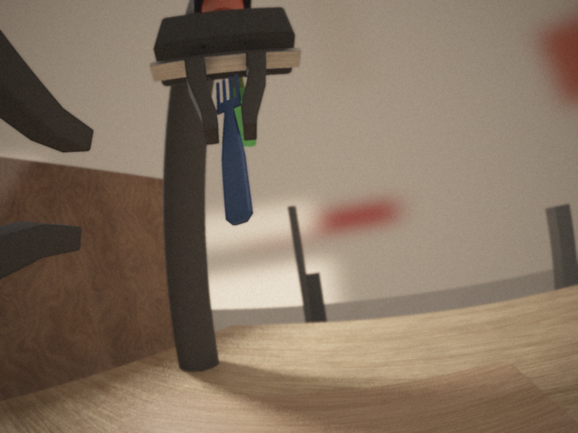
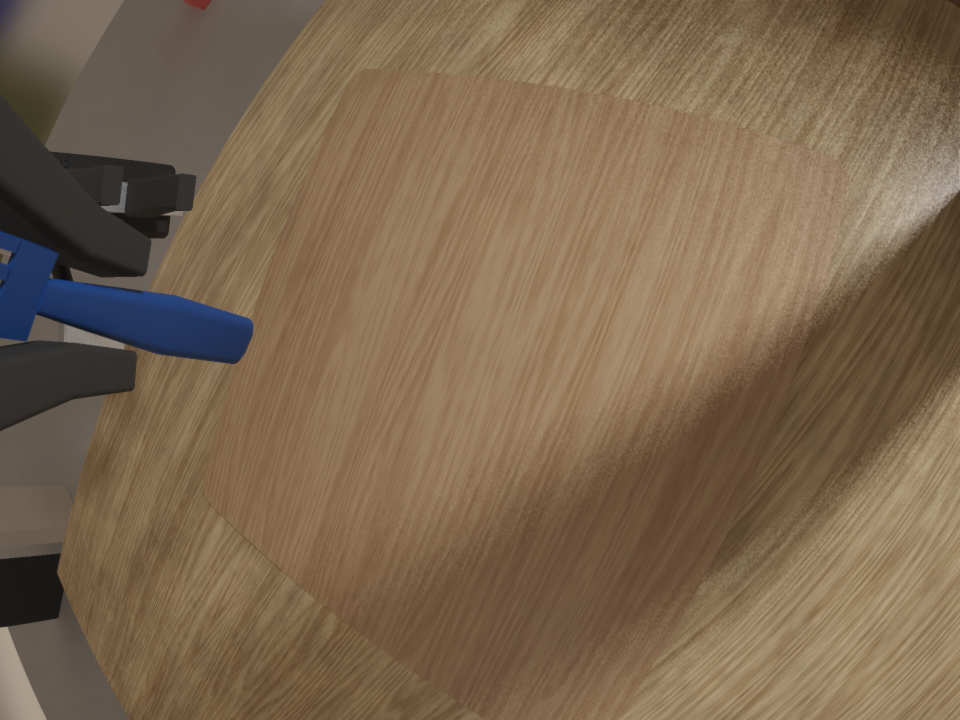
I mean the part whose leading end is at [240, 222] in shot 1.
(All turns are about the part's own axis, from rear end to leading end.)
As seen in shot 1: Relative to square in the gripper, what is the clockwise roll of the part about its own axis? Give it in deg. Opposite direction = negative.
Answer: -22

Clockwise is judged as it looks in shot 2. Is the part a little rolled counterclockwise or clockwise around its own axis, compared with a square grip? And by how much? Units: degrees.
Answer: 22° clockwise

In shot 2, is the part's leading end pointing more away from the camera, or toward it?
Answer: Away

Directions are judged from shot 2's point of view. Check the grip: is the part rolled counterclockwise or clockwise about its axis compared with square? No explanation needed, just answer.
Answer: Clockwise

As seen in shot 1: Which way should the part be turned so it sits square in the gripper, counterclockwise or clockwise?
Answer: Clockwise
